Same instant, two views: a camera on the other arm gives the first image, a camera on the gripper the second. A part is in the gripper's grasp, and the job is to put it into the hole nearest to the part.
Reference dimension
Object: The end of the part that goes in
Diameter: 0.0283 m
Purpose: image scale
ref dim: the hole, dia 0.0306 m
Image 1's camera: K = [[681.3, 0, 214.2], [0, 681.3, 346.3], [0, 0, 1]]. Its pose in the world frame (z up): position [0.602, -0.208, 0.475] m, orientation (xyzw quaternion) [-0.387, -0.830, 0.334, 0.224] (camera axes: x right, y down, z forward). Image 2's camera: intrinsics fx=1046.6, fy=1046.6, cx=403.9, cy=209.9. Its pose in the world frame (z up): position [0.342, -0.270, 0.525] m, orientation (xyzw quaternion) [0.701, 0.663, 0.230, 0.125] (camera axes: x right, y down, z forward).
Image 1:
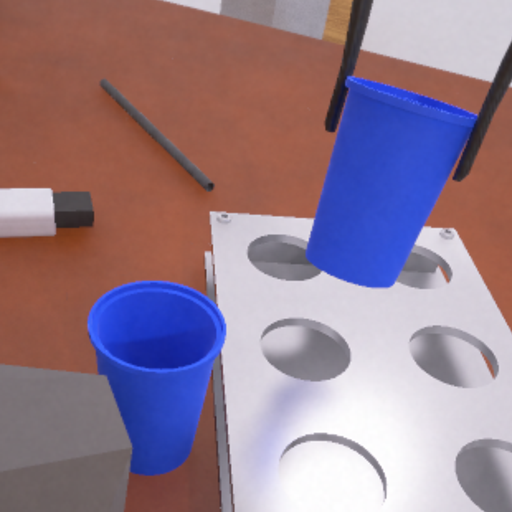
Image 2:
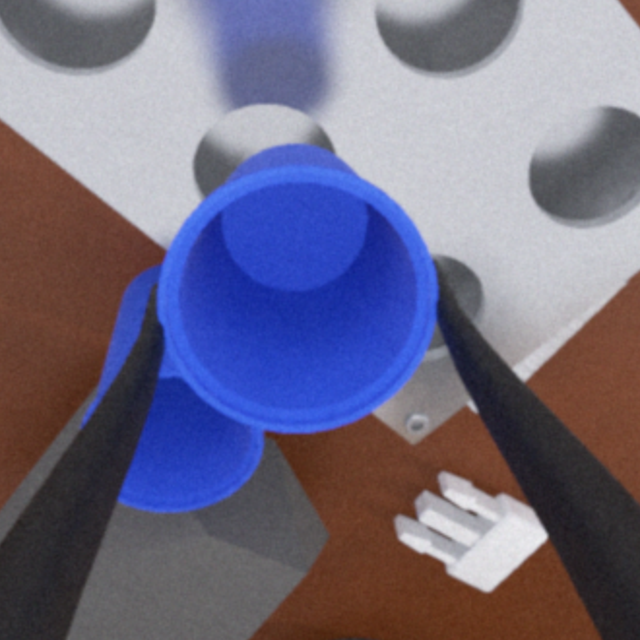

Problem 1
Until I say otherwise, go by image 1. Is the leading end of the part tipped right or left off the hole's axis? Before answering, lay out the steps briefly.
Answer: Leading end at (349, 267)
50 mm back along its center line: (414, 98)
If it were straight, that would be at (399, 107)
The difference has a component of 13.4 px right
At about 3.9 px/mm, that's 13.4 / 3.9 = 3.4 mm
Its tail end leans asin(3.4 / 50) = 4° that way, so its leading end points left
=> left
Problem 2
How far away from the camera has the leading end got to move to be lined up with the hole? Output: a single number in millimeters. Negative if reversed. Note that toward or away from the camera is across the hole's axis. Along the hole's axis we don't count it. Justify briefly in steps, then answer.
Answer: Image 1: leading end at (349, 267), hole at (305, 348)
Image 2: leading end at (295, 220), hole at (266, 171)
Let g be the gap along the axis, d the offset away from image 1's camera, and s the offset to the right in image 1
s ≈ 6.1 mm
In image 1 it looks 27.1 mm out along the axis: 0.75 g + 0.66 d - 0.01 s = 27.1
In image 2 it looks 9.3 mm out along the axis: 0.45 g - 0.84 d - 0.3 s = 9.3
Solving: g = 32.5 mm, d = 4.2 mm
=> -4.2
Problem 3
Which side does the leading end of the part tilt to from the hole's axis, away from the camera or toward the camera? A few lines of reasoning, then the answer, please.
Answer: If it were straight, the part would be seen about 56° from end-on
It's seen about 73° from end-on
Its tail end leans 73 - 56 = 17° away from the camera, so its leading end points toward the camera
=> toward
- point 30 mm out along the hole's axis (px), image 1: (325, 275)
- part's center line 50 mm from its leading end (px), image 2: (299, 302)
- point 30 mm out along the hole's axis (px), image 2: (272, 243)
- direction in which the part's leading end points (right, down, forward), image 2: [-0.11, -0.21, 0.97]
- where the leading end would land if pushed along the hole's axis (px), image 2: (284, 144)
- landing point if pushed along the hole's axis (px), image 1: (325, 345)
